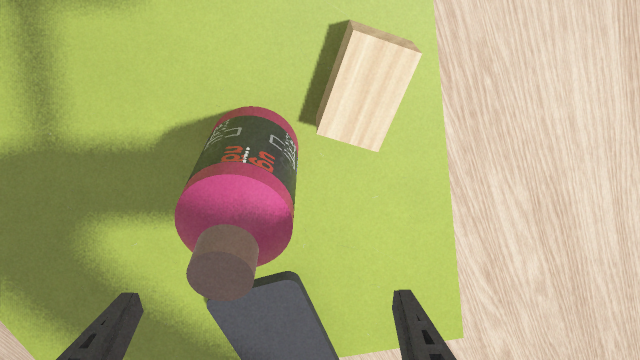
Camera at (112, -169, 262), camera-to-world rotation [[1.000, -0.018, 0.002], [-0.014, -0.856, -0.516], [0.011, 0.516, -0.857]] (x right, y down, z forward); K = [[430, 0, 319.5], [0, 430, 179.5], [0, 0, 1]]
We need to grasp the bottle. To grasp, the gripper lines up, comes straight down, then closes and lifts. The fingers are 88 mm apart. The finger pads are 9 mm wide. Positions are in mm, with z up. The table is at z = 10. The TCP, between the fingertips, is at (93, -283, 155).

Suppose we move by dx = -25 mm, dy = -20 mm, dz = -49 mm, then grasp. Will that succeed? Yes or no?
Yes
